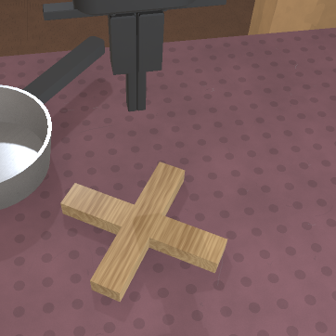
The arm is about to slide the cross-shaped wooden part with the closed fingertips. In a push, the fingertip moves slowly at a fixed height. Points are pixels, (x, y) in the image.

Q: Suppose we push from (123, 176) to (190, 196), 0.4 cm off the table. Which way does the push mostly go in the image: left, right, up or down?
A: right

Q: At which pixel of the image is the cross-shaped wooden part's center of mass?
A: (141, 225)

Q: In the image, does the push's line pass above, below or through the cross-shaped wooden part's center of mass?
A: Above it

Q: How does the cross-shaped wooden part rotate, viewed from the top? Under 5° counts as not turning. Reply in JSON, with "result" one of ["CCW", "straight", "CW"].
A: {"result": "CW"}
